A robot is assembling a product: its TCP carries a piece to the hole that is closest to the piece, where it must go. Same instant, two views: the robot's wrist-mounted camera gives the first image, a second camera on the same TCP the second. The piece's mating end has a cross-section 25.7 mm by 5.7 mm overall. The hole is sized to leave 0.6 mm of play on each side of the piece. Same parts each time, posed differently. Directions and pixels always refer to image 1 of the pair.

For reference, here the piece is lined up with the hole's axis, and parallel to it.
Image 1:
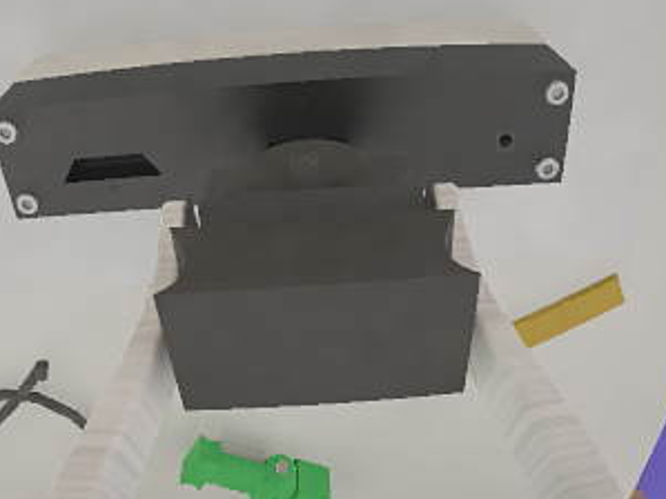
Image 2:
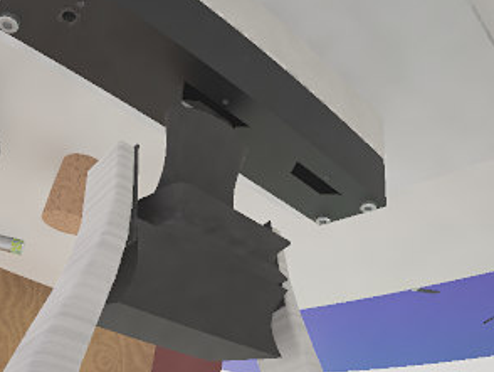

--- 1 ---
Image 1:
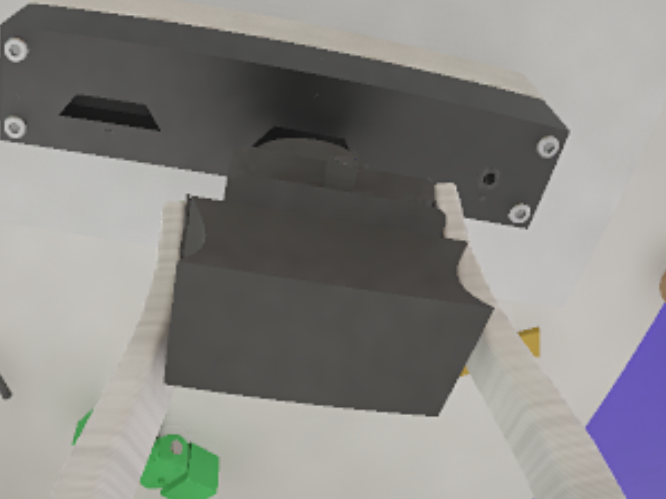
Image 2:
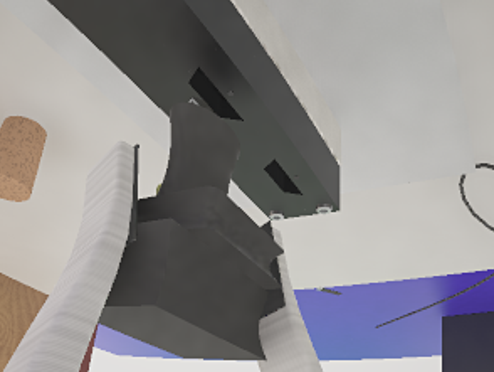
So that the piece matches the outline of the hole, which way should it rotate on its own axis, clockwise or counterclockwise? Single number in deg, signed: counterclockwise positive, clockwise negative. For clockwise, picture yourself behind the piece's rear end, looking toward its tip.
0
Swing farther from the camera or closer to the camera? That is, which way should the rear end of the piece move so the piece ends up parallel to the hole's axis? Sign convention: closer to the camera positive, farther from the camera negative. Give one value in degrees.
0
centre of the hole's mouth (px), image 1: [306, 144]

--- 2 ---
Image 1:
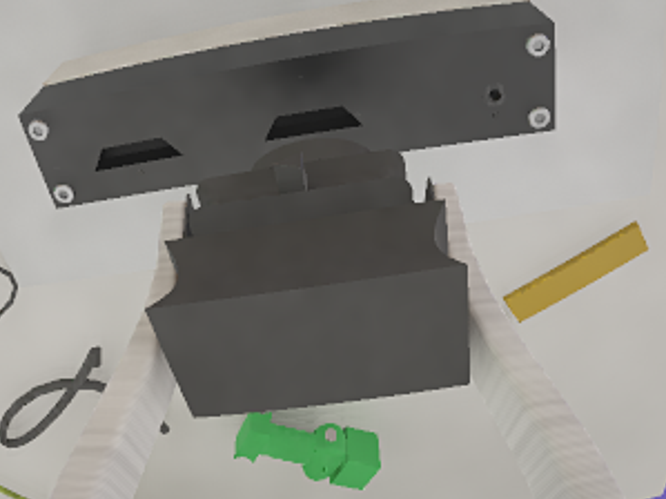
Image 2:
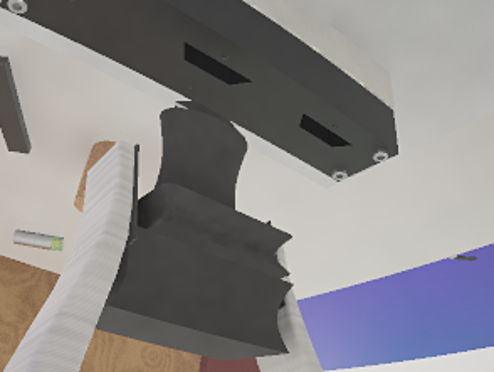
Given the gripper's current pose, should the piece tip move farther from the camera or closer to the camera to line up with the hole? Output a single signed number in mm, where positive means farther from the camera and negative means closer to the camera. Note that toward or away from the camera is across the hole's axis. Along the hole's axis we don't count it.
-0.1
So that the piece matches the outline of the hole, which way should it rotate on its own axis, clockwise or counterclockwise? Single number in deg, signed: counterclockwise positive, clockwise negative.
0
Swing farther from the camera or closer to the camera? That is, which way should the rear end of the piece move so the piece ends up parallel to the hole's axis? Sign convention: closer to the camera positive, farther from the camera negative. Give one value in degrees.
0
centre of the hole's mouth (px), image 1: [311, 122]

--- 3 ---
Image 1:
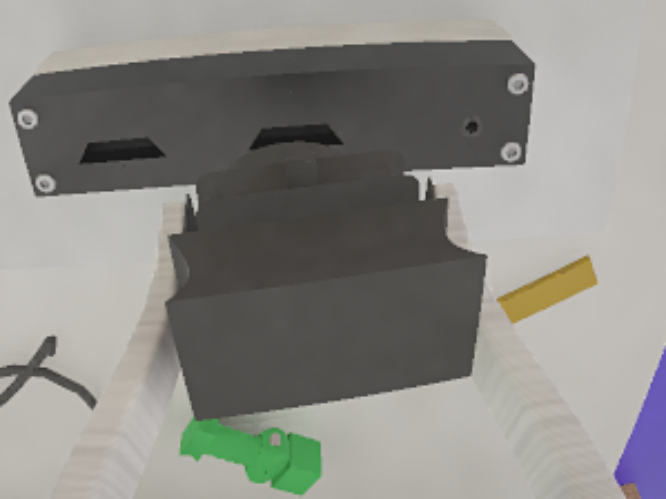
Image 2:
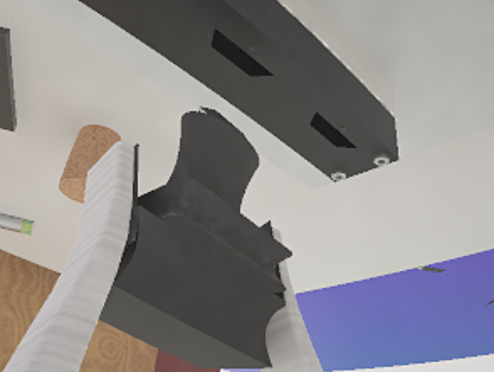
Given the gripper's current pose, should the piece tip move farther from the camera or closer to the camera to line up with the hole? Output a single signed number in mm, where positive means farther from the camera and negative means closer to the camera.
5.2
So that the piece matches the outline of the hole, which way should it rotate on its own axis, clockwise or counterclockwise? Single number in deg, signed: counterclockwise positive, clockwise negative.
0
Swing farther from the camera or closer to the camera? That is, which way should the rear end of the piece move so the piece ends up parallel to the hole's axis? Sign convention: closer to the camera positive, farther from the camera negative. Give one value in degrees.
-2
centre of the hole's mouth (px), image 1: [295, 136]
